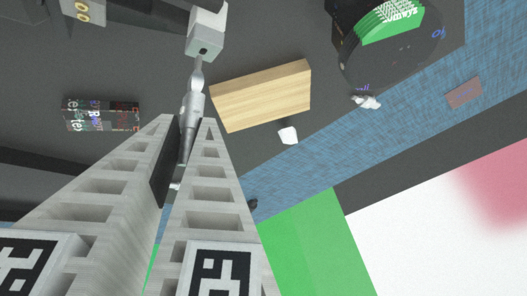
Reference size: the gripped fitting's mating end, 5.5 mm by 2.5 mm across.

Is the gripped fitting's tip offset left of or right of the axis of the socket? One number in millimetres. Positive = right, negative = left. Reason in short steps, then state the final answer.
Tip at (198, 57), socket at (203, 51)
Gap along the axis ≈ 4.2 mm
Pushed straight in, it lands at (199, 49)
Its miss has a component of 3.4 px left
Scale that way ≈ 2.35 px/mm
Offset = 3.4 / 2.35 = 1.4 mm
=> -1.4
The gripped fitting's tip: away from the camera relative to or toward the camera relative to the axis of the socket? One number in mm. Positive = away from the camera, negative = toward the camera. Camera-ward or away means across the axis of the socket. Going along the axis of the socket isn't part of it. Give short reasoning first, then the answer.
Tip at (198, 57), socket at (203, 51)
Gap along the axis ≈ 4.2 mm
Pushed straight in, it lands at (199, 49)
Its miss has a component of 1.7 px toward the camera
Scale that way ≈ 1.17 px/mm
Offset = 1.7 / 1.17 = 1.5 mm
=> -1.5
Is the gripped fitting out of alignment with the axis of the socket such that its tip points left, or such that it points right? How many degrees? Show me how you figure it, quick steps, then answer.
Tip at (198, 57)
30 mm back along its center line: (190, 123)
If it were straight, that would be at (189, 123)
The difference has a component of 0.5 px right
At about 2.51 px/mm, that's 0.5 / 2.51 = 0.2 mm
Its rear end leans asin(0.2 / 30) = 0° that way
=> 0 degrees
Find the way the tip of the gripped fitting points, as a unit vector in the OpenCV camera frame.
[0.07, -0.98, 0.20]
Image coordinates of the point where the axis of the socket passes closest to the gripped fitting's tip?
(201, 60)
